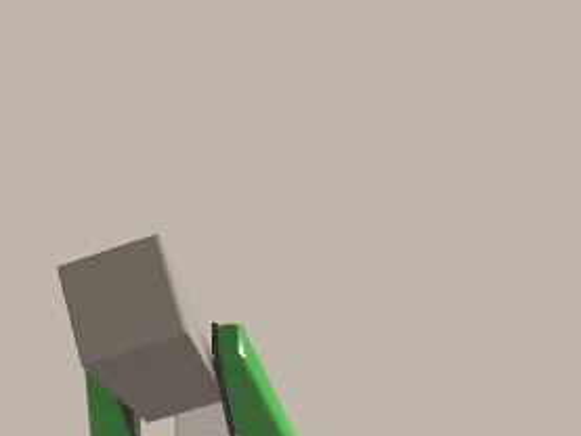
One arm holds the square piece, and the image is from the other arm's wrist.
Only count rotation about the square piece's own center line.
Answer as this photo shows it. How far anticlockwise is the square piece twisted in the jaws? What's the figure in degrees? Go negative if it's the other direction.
+12
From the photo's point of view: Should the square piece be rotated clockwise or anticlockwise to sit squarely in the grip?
Clockwise
